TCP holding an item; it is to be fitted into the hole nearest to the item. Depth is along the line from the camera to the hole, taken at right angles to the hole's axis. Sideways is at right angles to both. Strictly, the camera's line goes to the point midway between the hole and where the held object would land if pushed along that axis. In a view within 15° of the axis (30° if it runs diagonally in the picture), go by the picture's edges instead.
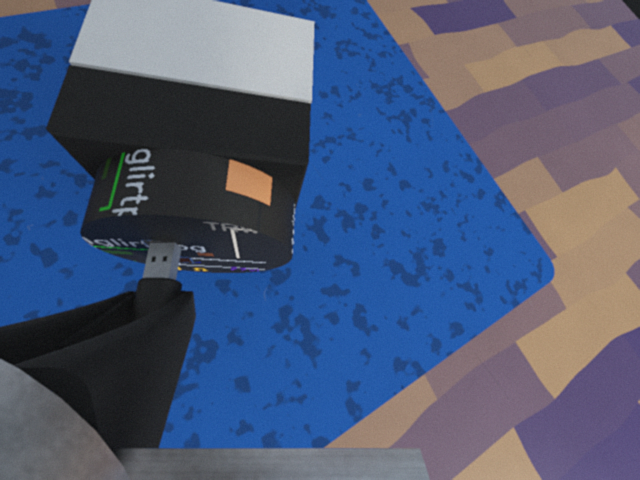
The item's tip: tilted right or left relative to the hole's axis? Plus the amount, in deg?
0°

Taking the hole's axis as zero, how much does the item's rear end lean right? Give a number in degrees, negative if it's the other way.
0

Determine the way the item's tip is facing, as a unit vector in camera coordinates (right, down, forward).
[-0.01, -0.93, 0.37]

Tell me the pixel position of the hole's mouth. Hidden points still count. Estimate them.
(160, 245)

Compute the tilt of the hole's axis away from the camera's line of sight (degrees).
75°

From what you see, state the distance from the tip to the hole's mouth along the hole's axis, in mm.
0.4 mm

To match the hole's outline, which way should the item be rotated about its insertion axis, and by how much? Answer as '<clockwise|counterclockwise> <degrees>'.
clockwise 12

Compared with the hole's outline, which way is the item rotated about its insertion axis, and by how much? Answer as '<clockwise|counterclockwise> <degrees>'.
counterclockwise 12

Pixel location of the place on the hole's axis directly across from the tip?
(160, 246)

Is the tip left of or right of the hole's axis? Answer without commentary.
right

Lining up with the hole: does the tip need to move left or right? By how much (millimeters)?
left, 2.3 mm

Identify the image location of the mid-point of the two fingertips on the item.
(163, 303)

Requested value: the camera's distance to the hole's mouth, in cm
11.9 cm

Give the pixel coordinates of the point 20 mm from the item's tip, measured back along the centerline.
(156, 307)

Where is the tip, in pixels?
(168, 246)

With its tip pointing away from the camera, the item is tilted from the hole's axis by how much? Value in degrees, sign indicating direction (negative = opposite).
3

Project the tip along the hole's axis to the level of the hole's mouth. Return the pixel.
(168, 244)
